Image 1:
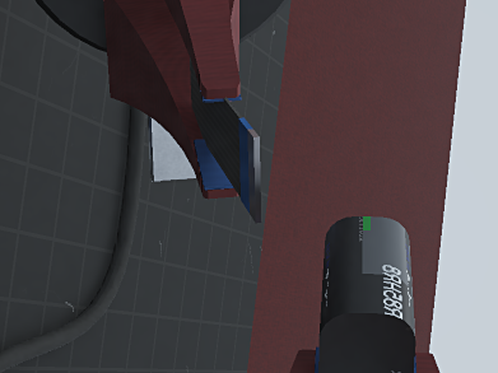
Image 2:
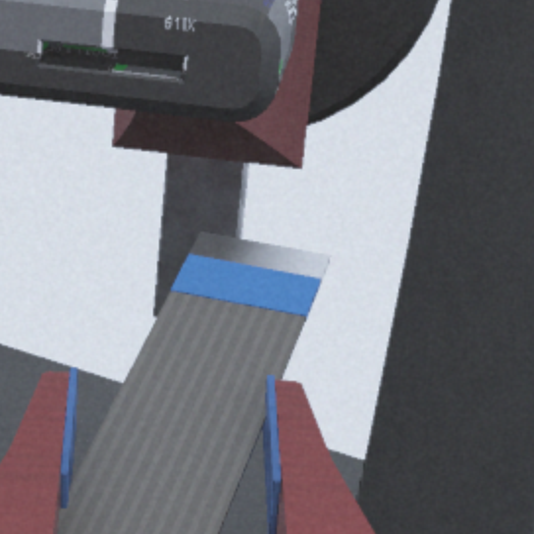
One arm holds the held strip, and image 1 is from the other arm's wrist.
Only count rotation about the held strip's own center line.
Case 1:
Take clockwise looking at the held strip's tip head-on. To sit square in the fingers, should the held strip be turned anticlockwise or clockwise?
Anticlockwise
